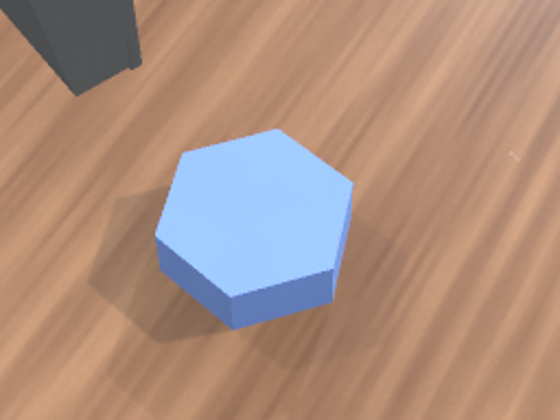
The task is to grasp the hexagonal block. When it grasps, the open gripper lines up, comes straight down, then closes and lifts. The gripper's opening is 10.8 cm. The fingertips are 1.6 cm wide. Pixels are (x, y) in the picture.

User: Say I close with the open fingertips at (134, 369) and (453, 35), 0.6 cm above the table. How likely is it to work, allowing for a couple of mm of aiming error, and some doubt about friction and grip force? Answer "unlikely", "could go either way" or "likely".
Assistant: likely
